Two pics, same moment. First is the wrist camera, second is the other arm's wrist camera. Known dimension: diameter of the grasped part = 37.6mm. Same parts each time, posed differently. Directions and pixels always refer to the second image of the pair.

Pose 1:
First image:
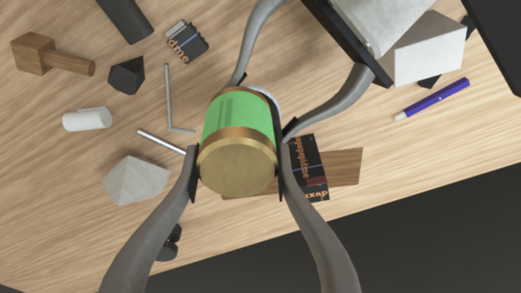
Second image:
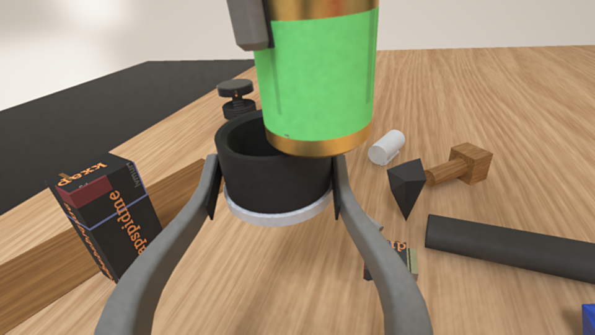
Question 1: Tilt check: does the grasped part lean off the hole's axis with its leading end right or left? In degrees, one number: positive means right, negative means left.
1
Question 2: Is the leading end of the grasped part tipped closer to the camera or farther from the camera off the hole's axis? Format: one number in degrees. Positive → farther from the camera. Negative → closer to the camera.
1
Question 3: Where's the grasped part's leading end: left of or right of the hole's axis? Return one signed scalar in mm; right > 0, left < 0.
17.4
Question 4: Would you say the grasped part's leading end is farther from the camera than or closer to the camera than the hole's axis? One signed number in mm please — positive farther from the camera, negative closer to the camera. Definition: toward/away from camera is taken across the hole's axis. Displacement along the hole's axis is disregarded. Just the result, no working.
-14.6
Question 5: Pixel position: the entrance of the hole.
(272, 129)

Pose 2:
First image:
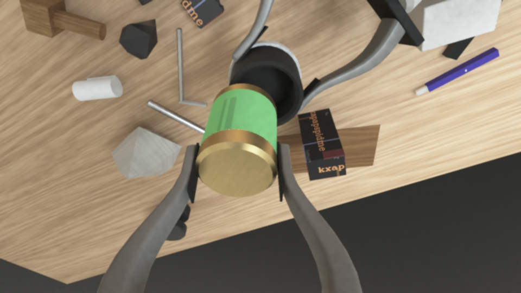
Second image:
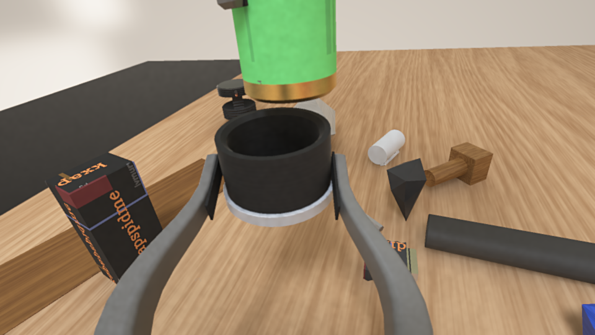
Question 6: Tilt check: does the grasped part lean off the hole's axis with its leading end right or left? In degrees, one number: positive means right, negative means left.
0
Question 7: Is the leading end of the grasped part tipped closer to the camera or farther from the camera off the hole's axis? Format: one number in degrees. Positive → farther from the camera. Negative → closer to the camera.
-4
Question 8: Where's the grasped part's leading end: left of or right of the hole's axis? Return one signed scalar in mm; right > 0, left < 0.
9.2
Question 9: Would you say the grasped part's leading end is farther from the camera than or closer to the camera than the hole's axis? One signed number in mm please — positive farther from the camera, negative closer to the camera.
8.7
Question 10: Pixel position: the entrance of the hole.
(272, 129)

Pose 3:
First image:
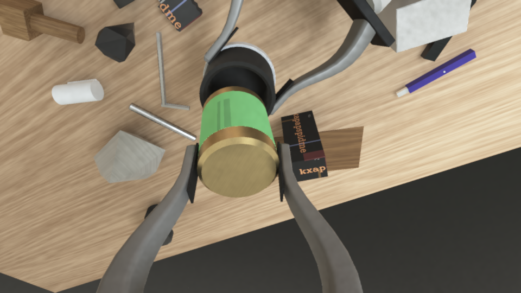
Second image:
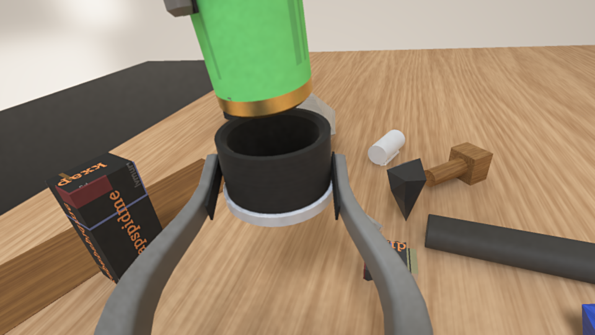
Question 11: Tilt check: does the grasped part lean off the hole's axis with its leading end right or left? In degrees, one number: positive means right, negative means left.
5
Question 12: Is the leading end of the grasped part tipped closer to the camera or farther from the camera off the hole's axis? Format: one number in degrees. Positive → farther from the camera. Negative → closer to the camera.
3
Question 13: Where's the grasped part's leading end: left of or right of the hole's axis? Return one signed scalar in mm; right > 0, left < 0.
-0.7
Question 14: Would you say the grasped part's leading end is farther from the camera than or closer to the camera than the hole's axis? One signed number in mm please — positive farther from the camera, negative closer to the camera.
3.9
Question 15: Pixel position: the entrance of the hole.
(272, 129)

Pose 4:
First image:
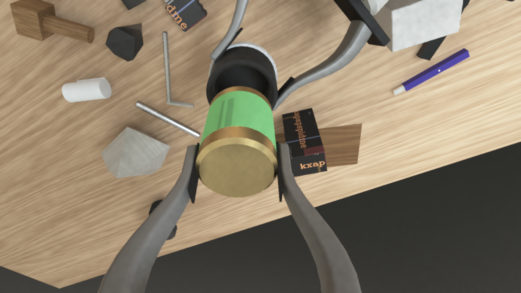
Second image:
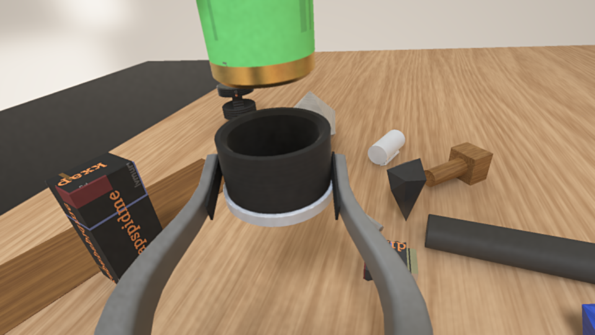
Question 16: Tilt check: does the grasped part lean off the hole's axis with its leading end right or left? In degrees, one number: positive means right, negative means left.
0
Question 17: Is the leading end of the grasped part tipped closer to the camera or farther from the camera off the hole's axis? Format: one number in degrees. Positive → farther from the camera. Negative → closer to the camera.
0
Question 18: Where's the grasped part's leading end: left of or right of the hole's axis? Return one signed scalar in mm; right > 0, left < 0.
-0.2
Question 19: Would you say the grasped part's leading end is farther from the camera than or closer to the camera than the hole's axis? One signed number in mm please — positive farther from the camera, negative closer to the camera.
0.3
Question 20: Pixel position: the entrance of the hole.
(272, 129)
